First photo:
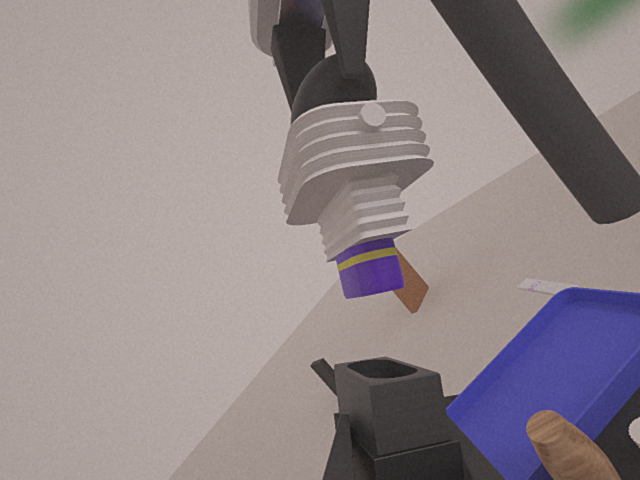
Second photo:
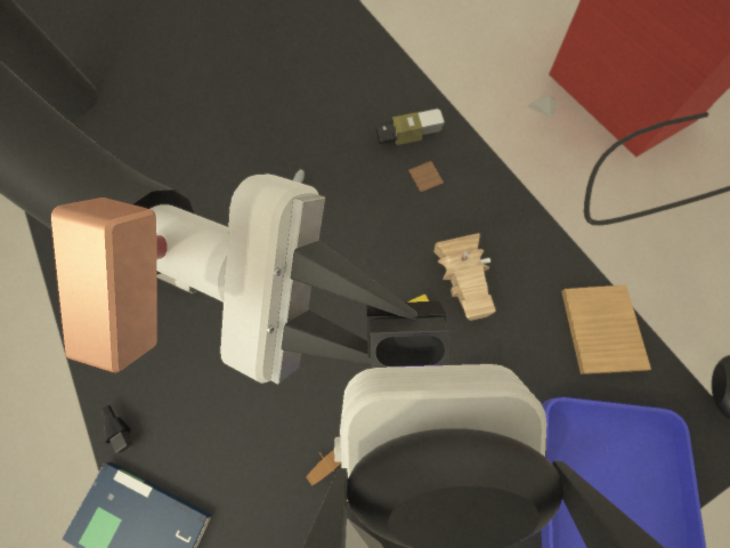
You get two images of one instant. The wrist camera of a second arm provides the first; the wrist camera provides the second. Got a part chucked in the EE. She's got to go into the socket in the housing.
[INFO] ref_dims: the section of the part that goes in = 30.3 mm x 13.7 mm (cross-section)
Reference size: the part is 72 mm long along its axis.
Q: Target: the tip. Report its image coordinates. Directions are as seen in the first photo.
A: (372, 293)

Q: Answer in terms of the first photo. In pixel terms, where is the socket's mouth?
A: (379, 367)

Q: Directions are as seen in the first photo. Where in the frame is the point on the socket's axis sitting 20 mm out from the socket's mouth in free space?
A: (370, 300)

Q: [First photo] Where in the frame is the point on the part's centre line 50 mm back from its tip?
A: (338, 148)

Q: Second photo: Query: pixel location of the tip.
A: (420, 380)

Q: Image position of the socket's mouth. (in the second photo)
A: (410, 351)

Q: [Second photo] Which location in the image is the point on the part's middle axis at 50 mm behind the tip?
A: (444, 458)

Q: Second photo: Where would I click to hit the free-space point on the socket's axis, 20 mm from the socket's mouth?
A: (415, 374)

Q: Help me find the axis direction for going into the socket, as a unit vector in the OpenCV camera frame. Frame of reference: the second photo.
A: [-0.02, -0.27, 0.96]

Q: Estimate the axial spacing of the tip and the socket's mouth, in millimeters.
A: 22 mm

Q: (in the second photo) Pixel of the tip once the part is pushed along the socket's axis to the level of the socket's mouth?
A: (414, 354)

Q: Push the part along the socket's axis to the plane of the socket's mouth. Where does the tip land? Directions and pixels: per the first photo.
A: (382, 365)

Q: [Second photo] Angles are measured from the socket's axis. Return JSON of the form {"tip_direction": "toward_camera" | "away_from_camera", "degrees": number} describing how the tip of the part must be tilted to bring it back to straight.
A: {"tip_direction": "toward_camera", "degrees": 6}

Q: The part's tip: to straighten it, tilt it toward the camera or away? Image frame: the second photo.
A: Toward, by 6°.

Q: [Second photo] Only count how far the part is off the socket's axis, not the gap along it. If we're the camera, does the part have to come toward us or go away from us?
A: toward us

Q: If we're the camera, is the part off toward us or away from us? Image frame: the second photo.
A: away from us

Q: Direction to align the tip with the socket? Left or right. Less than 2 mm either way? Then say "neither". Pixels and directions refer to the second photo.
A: neither

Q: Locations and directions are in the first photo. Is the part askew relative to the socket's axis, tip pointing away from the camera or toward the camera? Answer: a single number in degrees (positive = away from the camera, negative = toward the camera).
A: 2

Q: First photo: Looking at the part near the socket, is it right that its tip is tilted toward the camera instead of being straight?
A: No
